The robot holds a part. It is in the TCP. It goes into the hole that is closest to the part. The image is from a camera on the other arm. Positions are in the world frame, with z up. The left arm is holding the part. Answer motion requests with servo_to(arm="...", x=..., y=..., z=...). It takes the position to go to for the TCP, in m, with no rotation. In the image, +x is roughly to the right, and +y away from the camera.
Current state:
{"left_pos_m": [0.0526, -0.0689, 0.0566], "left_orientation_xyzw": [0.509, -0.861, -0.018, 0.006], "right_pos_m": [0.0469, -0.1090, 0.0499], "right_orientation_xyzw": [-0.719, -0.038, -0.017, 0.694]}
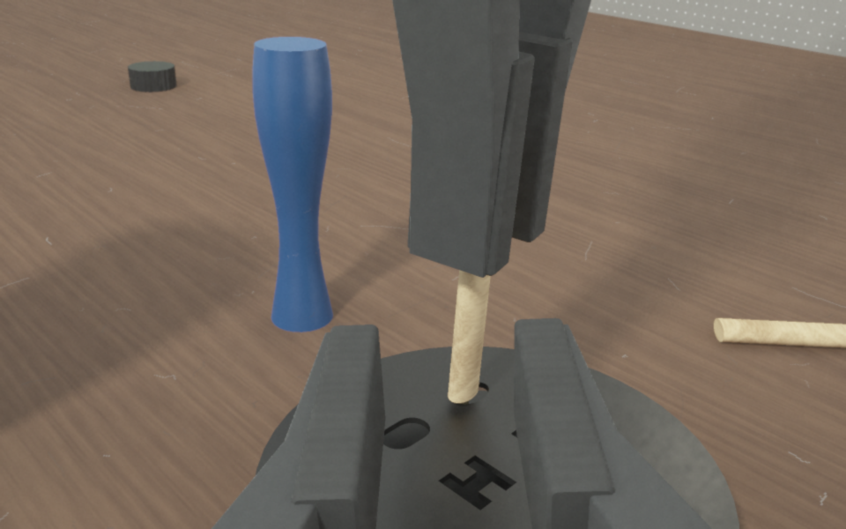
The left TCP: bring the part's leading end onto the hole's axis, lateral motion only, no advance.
servo_to(arm="left", x=0.0545, y=-0.0662, z=0.0566)

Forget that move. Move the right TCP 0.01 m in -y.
servo_to(arm="right", x=0.0469, y=-0.1190, z=0.0499)
